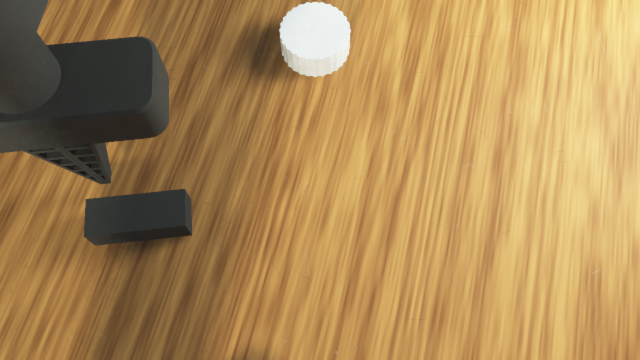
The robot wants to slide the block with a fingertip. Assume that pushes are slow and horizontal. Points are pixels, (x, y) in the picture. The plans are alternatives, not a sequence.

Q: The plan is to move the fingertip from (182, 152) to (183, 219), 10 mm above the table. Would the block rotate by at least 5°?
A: Yes.

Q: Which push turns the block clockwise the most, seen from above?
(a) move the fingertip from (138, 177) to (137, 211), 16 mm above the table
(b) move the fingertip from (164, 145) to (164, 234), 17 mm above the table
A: (b)

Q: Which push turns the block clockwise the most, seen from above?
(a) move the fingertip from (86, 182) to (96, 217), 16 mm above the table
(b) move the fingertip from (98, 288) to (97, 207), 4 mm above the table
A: (b)

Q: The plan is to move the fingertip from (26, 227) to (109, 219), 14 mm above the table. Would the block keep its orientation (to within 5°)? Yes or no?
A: Yes

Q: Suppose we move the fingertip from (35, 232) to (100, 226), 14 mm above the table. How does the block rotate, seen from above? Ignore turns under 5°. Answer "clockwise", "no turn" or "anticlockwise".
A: no turn

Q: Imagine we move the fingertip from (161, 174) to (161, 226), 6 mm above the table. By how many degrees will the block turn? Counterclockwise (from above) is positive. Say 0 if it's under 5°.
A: -35

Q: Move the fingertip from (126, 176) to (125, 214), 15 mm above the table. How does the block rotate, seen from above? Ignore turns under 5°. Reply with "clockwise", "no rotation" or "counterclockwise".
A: counterclockwise

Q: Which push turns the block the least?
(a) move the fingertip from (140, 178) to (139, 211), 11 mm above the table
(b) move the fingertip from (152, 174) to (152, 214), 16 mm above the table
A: (a)

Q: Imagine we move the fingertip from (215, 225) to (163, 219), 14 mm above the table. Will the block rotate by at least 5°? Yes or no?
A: No

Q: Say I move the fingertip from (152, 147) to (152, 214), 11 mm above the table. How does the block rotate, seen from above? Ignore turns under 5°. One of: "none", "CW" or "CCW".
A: CW
